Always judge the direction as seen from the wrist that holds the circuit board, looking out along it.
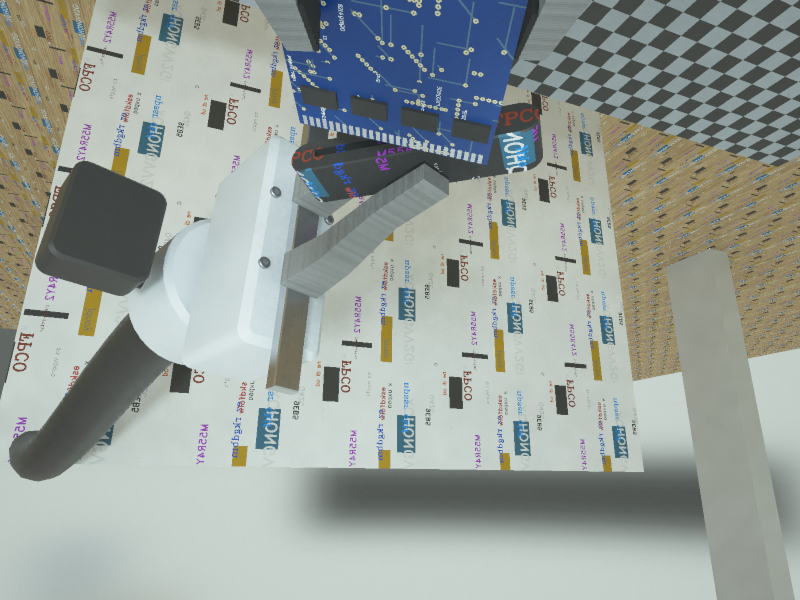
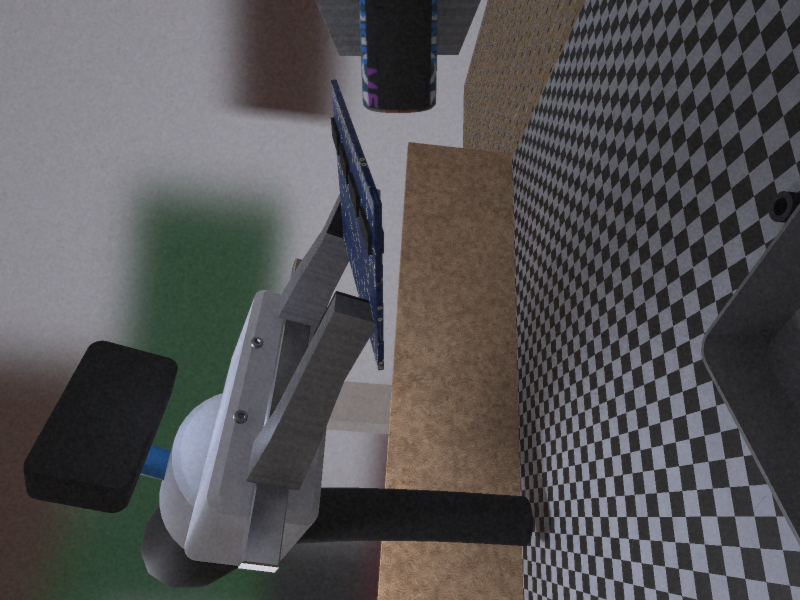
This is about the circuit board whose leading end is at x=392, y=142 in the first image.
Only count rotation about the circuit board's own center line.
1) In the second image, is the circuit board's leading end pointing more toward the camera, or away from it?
Toward
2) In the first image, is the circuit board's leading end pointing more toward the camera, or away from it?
Away
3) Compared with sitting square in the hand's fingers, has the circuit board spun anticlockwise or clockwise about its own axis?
Clockwise
